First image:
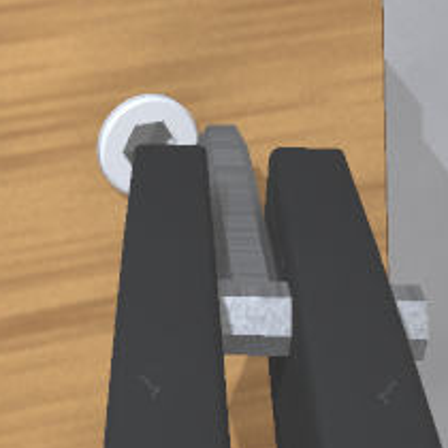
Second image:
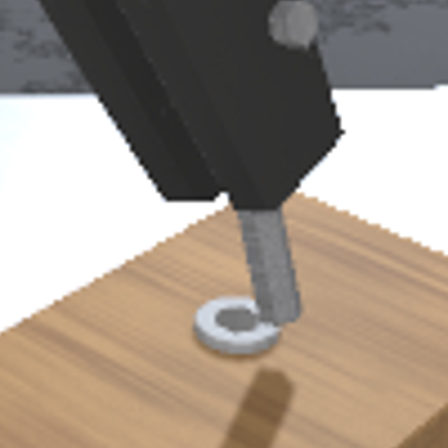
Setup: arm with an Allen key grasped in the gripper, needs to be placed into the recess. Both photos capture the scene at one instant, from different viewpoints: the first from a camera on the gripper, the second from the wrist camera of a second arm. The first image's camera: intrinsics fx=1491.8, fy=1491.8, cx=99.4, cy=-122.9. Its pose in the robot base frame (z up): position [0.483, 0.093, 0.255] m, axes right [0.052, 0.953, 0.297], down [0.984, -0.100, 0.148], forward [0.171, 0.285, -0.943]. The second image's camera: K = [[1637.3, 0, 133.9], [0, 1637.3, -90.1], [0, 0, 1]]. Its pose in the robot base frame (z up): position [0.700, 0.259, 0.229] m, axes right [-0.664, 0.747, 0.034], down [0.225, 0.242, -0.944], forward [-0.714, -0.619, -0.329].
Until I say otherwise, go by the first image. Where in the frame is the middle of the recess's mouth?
(151, 148)

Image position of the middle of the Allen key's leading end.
(220, 146)

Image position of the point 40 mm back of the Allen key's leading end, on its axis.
(250, 311)

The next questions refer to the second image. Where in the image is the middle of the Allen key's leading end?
(281, 318)

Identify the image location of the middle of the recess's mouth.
(237, 319)

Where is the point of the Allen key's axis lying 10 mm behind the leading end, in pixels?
(267, 247)

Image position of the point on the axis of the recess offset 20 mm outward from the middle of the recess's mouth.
(245, 190)

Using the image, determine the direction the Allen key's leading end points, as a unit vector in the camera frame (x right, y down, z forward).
[0.21, 0.97, 0.12]

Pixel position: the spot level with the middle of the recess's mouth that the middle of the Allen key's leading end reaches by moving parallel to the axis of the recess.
(280, 339)

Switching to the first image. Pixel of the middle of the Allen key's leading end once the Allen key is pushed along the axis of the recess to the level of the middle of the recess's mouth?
(209, 136)

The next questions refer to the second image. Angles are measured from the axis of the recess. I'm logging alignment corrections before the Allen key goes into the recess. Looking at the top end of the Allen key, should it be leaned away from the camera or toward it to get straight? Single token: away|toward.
toward

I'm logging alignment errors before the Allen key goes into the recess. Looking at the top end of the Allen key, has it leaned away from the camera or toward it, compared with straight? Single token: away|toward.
away

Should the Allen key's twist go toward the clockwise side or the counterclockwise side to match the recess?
counterclockwise

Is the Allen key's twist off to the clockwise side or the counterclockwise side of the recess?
clockwise

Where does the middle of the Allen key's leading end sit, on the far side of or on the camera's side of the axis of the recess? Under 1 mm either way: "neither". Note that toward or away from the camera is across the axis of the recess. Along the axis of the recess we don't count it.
camera's side

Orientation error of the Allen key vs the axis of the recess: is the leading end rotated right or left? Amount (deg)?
right, 15.0°
